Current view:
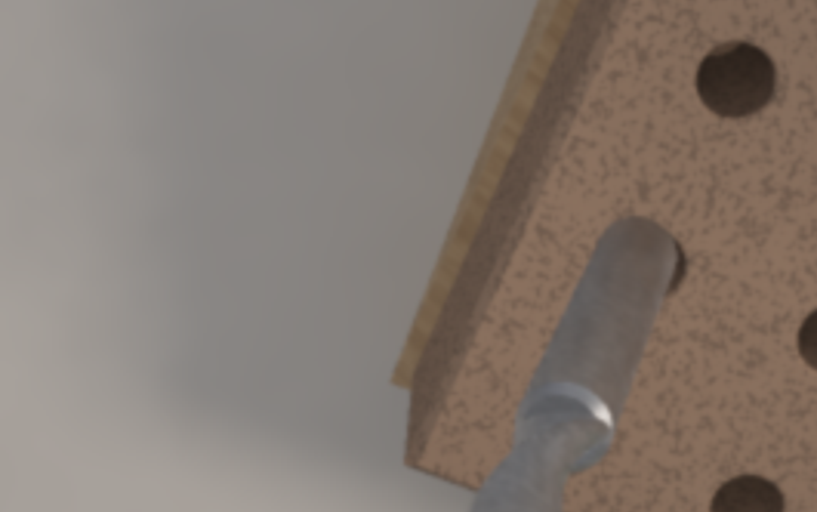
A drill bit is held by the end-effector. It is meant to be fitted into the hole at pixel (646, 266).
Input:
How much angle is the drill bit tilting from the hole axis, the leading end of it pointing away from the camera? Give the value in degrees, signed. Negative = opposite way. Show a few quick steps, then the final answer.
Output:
Leading end at (637, 251)
50 mm back along its center line: (545, 469)
If it were straight, that would be at (678, 495)
The difference has a component of 39.7 px towards the camera
At about 11.77 px/mm, that's 39.7 / 11.77 = 3.4 mm
Its back end leans asin(3.4 / 50) = 4° that way, so its leading end points away from the camera
Answer: 4

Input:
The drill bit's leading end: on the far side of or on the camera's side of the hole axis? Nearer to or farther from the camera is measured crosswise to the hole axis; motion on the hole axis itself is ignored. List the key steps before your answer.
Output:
Leading end at (637, 251), hole at (646, 266)
Gap along the axis ≈ 14.7 mm
Pushed straight in, it lands at (629, 199)
Its miss has a component of 68.6 px towards the camera
Scale that way ≈ 8.79 px/mm
Offset = 68.6 / 8.79 = 7.8 mm
Answer: camera's side

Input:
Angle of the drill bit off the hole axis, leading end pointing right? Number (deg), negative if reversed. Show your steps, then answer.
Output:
Leading end at (637, 251)
50 mm back along its center line: (545, 469)
If it were straight, that would be at (678, 495)
The difference has a component of 126.2 px left
At about 13.2 px/mm, that's 126.2 / 13.2 = 9.6 mm
Its back end leans asin(9.6 / 50) = 11° that way, so its leading end points right
Answer: 11

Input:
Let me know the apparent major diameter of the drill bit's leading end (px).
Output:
64 px

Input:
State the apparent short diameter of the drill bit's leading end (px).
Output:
59 px

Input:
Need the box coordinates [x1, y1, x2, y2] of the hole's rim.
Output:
[608, 230, 685, 302]

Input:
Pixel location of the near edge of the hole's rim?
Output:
(640, 230)

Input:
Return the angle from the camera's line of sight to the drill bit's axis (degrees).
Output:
21°

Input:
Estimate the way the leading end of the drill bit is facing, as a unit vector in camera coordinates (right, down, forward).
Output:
[0.18, -0.30, 0.93]

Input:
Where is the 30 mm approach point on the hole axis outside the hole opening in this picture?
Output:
(668, 387)
